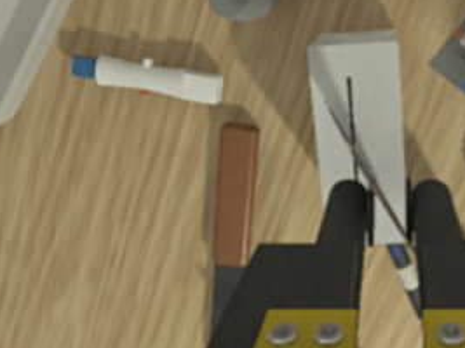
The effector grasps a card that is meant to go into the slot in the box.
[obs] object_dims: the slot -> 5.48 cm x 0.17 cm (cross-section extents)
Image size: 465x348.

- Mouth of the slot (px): [352, 136]
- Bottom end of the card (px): [355, 150]
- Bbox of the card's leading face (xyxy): [325, 102, 383, 194]
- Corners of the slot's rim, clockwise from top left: [346, 78], [350, 78], [359, 191], [355, 191]
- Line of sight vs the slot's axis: 16.6°
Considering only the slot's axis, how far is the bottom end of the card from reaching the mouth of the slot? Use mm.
Can't tell exactly from this far: probably 0 to 10 mm. A closer look would help.
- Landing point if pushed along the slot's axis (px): [355, 148]
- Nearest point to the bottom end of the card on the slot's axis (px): [352, 138]
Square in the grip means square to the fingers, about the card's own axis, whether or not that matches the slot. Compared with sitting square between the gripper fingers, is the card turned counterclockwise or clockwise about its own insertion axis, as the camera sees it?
Counterclockwise
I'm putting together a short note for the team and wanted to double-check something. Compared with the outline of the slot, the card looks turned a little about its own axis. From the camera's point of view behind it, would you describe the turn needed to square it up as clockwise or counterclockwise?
Clockwise
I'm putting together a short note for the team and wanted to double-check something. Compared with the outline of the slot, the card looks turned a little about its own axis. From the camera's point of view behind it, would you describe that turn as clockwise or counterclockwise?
Counterclockwise
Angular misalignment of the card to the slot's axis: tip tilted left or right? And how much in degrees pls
Left, 12.1°
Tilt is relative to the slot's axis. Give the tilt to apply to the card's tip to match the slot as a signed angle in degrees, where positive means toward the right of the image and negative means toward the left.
+12.1°
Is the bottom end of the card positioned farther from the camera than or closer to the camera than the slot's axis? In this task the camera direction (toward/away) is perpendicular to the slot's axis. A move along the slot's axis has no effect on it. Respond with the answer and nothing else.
Farther
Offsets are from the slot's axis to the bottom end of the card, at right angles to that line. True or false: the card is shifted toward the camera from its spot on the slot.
False
